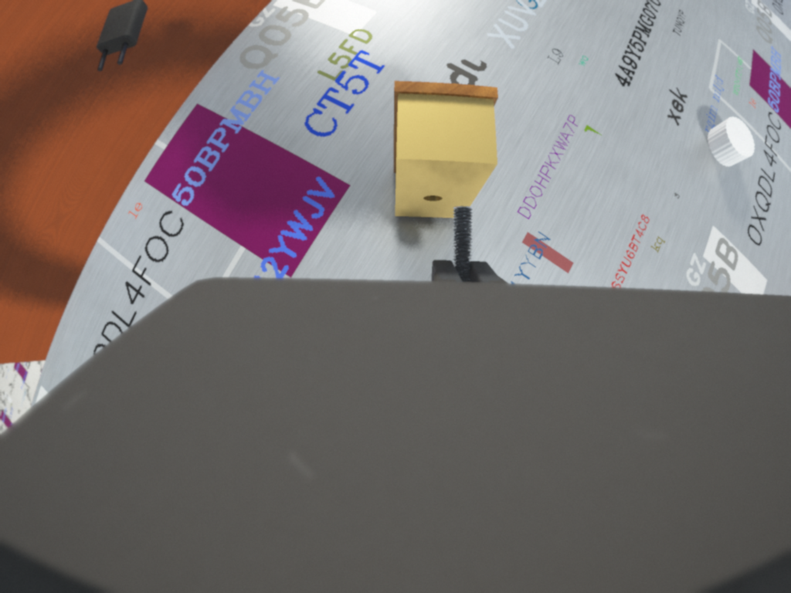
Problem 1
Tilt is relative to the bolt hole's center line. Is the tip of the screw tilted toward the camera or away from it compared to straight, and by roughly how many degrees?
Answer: Toward the camera, 7°
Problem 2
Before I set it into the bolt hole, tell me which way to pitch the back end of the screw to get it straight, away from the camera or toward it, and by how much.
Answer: Toward the camera by 7°
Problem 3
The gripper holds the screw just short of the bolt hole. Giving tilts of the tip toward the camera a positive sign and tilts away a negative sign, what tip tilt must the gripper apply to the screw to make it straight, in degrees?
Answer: -7°
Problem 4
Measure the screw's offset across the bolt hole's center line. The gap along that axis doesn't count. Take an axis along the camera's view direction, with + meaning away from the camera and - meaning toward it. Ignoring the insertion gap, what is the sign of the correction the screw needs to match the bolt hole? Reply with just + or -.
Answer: +
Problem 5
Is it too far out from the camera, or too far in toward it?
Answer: Too far in toward the camera, 13.5 mm.
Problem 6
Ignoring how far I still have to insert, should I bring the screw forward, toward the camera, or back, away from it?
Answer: I should bring it back.
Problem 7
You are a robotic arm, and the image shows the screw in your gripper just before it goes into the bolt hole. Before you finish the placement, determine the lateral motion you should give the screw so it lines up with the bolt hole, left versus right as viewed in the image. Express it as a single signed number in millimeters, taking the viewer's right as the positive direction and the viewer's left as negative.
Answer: -12.4 mm
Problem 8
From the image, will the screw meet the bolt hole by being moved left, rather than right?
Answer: Yes
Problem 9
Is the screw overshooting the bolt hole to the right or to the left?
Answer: right
